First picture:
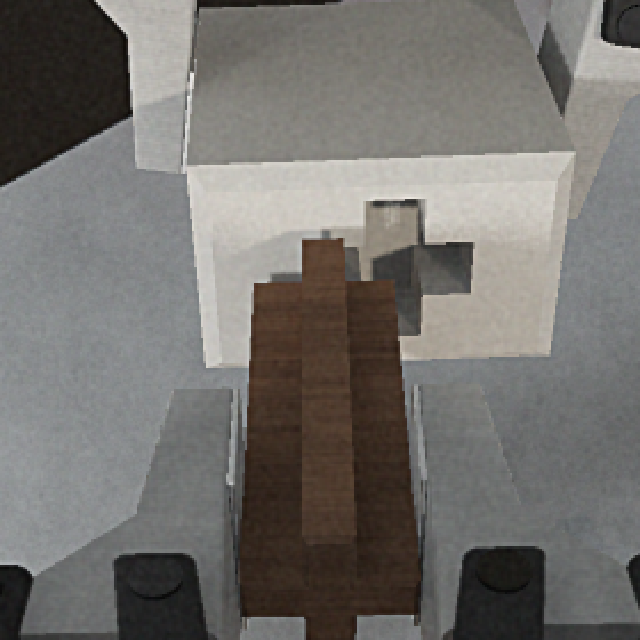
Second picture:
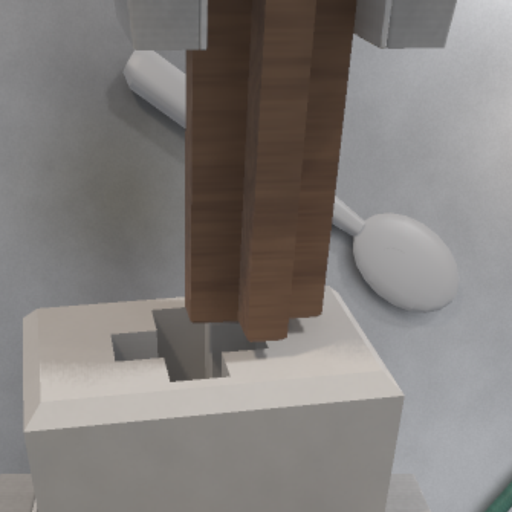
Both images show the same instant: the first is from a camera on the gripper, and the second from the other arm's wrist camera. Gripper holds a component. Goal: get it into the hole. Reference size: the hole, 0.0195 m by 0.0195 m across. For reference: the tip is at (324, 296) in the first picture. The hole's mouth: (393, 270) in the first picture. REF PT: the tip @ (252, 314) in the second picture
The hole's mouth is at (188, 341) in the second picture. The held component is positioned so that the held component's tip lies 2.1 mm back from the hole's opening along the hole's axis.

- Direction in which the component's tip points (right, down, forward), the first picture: [-0.01, -0.70, 0.72]
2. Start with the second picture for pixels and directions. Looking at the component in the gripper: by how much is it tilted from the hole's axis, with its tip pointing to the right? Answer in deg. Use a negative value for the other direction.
-2
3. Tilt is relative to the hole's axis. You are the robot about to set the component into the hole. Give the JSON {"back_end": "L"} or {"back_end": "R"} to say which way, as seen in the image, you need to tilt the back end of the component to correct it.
{"back_end": "L"}
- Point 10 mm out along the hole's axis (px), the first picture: (400, 316)
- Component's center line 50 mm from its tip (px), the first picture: (329, 598)
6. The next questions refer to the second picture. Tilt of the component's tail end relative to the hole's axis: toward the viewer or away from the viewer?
Away
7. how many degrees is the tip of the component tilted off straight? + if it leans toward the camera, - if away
+2°
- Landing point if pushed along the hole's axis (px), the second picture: (252, 328)
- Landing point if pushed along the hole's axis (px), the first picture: (323, 286)
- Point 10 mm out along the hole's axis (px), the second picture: (186, 265)
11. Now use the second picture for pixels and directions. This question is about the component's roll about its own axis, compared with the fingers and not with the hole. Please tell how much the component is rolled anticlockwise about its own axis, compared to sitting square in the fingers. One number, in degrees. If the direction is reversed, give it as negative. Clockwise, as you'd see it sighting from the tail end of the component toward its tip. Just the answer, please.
0
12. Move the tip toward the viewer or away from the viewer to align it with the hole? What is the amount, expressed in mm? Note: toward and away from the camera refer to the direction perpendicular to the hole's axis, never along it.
Toward, 3 mm
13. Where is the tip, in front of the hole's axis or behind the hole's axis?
Behind
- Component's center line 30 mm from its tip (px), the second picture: (267, 48)
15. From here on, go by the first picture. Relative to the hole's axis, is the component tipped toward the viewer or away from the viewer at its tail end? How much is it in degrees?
Away, 2 deg
